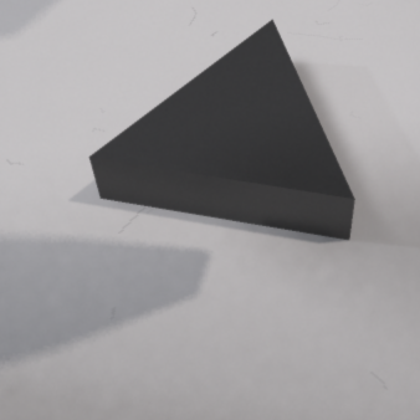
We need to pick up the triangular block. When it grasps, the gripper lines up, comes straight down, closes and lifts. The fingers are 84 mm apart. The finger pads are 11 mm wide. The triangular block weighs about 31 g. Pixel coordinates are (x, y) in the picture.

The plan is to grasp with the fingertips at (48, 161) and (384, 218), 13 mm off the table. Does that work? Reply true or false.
true
